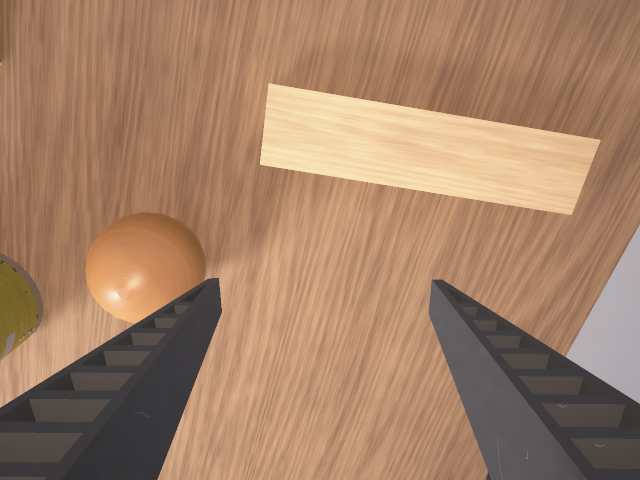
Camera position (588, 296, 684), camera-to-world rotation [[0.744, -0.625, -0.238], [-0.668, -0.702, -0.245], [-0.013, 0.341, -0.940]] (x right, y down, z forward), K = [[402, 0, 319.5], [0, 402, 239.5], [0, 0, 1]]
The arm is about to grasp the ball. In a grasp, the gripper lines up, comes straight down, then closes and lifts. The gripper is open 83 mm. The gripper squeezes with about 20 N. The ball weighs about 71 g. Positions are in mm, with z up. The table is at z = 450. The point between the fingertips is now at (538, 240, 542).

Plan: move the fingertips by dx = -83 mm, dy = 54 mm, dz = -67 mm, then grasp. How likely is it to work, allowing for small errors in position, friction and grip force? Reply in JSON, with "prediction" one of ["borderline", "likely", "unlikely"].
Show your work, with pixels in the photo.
Open fingertips: (80, 262) and (225, 263)
Their height above the table: 25 mm
Way in: clear.
The fingers overlap it by 36 mm from their tips.
Width at the pads: 60 mm
Once gripped, the pads press on it head-on.
Weight: about 71 g
Center of mass: (149, 267), 1 mm horizontally from the middle of where it's gripped
The pads can hold that.
Answer: {"prediction": "likely"}
